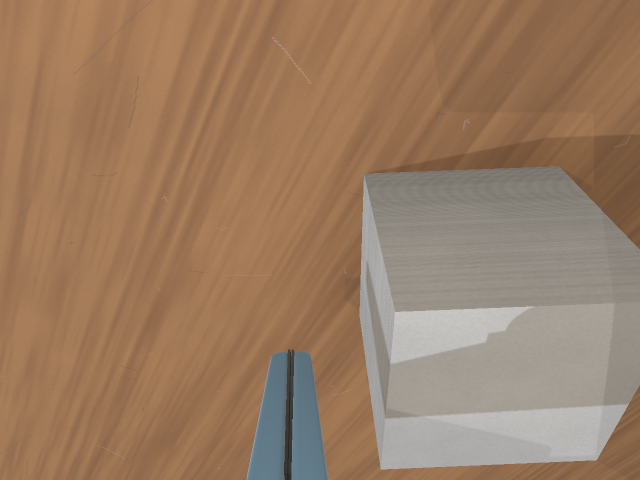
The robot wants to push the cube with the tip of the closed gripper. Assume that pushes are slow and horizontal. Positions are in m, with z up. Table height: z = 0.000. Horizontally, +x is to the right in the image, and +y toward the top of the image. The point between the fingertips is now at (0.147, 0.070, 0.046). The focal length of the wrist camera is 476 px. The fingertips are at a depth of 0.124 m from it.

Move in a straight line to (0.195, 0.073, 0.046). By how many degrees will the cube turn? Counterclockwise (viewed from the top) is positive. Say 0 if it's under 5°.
0
